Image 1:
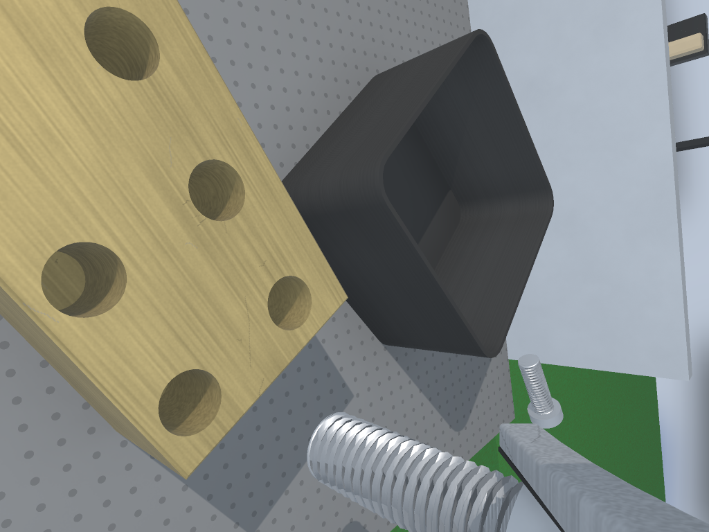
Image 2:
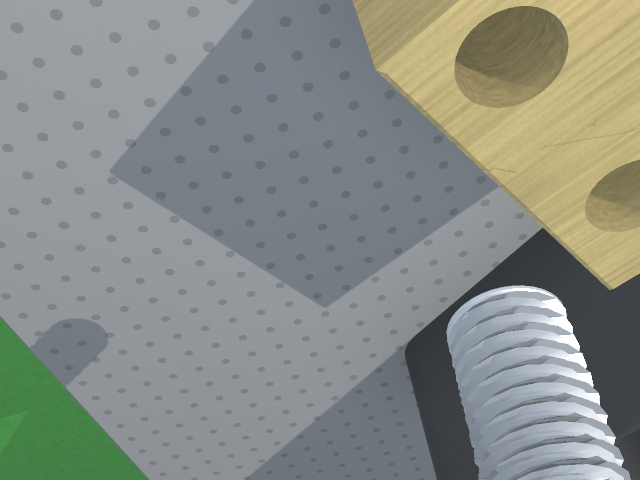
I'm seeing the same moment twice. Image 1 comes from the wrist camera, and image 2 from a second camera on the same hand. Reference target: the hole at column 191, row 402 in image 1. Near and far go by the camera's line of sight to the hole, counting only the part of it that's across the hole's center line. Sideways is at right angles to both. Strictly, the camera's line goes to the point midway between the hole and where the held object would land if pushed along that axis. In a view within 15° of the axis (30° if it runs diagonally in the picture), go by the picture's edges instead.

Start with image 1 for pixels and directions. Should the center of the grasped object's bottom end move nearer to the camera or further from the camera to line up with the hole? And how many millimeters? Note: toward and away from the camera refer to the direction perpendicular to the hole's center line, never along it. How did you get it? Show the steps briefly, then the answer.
Image 1: leading end at [331, 445], hole at [191, 402]
Image 2: leading end at [504, 323], hole at [511, 59]
Let g be the gap along the axis, d the offset away from image 1's camera, and s the offset downward in image 1
s ≈ -2.9 mm
In image 1 it looks 41.2 mm out along the axis: 0.47 g + 0.88 d + 0.02 s = 41.2
In image 2 it looks -20.9 mm across the axis (right is positive): -0.84 d - 0.54 s = -20.9
Solving: g = 37.7 mm, d = 26.7 mm
Final answer: Nearer, 26.7 mm

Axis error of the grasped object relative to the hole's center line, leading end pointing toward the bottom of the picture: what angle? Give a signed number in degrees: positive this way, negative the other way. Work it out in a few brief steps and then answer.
Leading end at [331, 445]
50 mm back along its center line: [490, 520]
If it were straight, that would be at [491, 505]
The difference has a component of 13.7 px toward the bottom of the picture
At about 5.2 px/mm, that's 13.7 / 5.2 = 2.6 mm
Its back end leans asin(2.6 / 50) = 3° that way, so its leading end points toward the top of the picture
Final answer: -3
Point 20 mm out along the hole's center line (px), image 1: [223, 415]
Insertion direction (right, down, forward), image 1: [-0.70, 0.03, 0.71]
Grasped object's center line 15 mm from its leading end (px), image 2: [528, 400]
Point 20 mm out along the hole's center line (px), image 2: [549, 127]
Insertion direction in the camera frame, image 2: [-0.13, -0.69, 0.71]
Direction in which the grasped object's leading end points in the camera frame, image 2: [-0.07, -0.70, 0.71]
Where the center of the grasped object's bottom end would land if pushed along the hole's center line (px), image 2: [448, 176]
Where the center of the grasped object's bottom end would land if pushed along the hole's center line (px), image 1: [260, 418]
